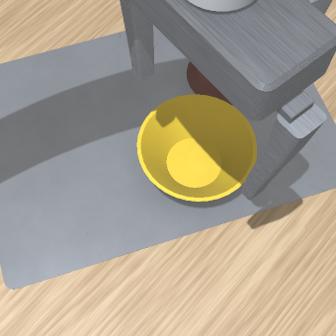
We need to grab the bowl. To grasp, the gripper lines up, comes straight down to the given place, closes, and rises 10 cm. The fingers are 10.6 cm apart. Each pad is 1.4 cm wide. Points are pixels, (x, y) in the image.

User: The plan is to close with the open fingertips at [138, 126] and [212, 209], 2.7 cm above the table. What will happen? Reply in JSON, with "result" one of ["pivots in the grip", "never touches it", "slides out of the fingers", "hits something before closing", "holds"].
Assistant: {"result": "holds"}
